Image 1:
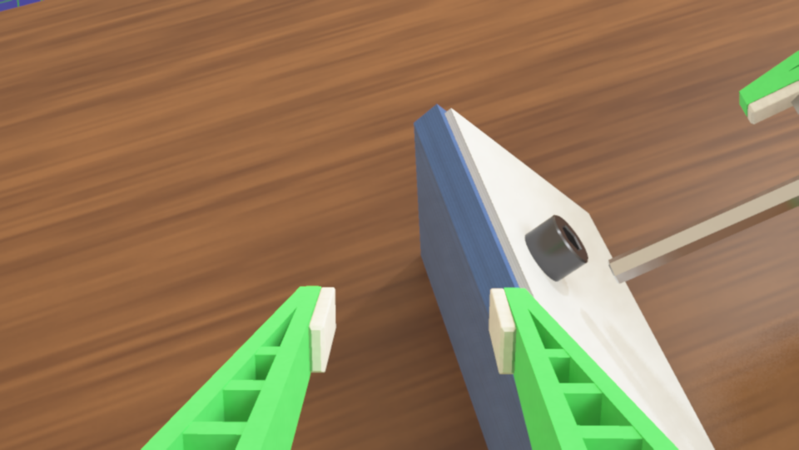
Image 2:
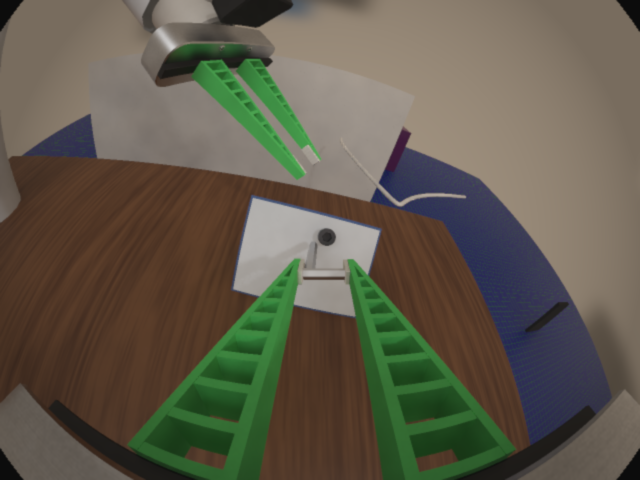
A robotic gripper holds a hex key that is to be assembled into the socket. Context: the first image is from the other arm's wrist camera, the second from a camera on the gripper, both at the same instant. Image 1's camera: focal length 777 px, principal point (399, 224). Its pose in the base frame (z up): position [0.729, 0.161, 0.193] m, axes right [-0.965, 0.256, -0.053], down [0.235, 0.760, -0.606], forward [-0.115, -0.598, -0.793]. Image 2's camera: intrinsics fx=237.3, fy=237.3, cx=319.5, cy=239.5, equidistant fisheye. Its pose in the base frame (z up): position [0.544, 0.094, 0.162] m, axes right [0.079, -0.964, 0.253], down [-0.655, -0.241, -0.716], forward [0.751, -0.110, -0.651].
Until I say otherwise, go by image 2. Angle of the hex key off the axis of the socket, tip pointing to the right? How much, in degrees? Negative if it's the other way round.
6
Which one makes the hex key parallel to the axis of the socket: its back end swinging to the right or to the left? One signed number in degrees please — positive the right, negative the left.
6
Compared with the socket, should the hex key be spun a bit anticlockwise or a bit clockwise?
clockwise
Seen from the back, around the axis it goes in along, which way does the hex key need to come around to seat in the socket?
Clockwise
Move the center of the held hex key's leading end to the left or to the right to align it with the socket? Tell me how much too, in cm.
Right, 1.00 cm
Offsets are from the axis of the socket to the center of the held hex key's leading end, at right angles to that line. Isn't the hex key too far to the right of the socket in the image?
No
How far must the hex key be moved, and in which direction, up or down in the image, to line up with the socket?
5.1 mm up
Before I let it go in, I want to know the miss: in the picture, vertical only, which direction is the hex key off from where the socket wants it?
Down
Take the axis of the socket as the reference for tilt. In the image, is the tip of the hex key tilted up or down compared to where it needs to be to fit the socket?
up
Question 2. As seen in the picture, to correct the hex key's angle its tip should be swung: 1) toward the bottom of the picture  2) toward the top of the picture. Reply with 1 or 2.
1
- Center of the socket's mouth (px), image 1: (571, 237)
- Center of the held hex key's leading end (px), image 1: (612, 272)
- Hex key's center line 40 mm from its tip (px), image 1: (795, 191)
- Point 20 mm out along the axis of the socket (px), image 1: (650, 185)
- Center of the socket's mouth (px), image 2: (327, 237)
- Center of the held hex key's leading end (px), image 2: (313, 244)
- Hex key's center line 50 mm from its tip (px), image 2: (309, 273)
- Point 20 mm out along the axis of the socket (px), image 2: (331, 239)
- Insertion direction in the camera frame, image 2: [-0.09, -0.09, 0.99]
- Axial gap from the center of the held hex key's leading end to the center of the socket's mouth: 0.25 cm
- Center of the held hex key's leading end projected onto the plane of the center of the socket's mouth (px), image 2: (313, 244)
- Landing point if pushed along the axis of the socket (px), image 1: (602, 278)
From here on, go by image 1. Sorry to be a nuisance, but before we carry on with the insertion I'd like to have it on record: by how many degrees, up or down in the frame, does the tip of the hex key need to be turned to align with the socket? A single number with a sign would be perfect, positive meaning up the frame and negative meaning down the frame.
-9°
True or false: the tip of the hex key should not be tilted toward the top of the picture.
True
